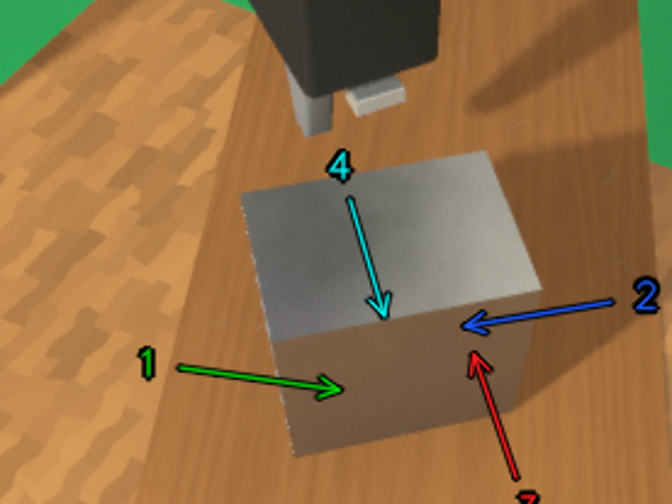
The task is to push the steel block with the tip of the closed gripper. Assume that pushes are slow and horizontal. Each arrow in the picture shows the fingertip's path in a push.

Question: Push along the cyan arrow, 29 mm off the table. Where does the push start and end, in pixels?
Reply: From (350, 199) to (384, 315)

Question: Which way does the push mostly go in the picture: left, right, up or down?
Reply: down

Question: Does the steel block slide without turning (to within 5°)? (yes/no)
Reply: yes
